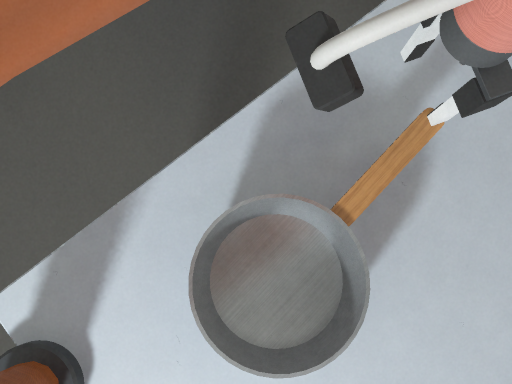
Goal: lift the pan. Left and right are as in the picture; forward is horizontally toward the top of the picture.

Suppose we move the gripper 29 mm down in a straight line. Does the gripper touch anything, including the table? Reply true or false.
true
